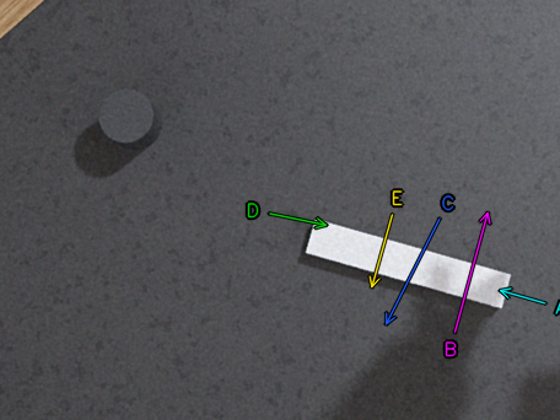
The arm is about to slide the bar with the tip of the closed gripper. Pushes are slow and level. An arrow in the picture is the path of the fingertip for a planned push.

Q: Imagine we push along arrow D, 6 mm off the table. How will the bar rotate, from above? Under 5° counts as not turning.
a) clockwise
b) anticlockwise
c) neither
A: c
